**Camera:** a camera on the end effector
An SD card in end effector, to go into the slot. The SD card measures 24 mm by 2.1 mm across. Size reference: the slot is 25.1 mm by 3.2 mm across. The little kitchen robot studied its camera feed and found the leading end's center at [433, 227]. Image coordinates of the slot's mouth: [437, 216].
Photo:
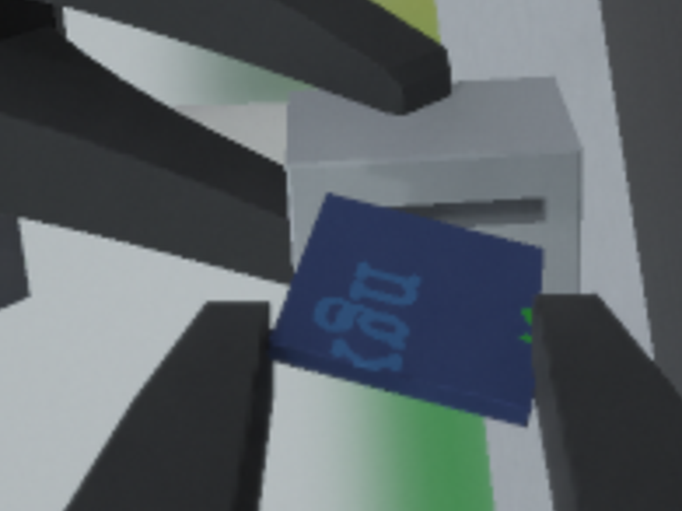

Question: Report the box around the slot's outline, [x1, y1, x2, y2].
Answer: [327, 197, 546, 235]
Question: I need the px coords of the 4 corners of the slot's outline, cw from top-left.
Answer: [327, 210], [546, 197], [546, 222], [328, 235]
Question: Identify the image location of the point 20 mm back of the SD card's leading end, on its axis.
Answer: [412, 318]
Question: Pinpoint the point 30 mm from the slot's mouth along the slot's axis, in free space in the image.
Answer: [460, 356]
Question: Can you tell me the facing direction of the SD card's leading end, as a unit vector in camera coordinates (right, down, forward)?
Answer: [0.12, -0.36, 0.92]
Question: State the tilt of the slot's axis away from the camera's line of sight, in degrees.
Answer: 27
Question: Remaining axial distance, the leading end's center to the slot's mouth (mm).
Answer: 11 mm
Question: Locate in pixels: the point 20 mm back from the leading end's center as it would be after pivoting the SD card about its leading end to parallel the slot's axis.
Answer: [448, 324]
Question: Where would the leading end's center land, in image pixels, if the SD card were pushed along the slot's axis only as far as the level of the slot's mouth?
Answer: [426, 185]
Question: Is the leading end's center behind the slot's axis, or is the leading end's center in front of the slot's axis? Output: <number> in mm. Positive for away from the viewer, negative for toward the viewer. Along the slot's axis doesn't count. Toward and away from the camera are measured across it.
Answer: -4
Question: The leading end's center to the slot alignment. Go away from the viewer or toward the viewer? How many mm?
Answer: 4 mm away
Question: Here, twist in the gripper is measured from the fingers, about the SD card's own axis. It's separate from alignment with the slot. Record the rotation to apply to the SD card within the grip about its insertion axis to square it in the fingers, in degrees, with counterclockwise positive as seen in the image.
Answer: +14°
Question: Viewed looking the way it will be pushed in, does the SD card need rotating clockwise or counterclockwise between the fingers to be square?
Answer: counterclockwise
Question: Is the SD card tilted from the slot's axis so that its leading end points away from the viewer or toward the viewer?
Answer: Away
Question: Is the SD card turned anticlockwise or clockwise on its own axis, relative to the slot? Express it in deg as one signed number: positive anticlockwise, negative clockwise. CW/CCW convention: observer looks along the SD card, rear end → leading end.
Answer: -15
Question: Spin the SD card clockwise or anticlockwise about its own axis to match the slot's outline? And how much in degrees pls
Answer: 15° anticlockwise
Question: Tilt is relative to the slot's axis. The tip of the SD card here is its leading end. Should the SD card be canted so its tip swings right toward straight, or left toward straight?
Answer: Left
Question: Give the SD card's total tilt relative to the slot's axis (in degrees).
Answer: 10
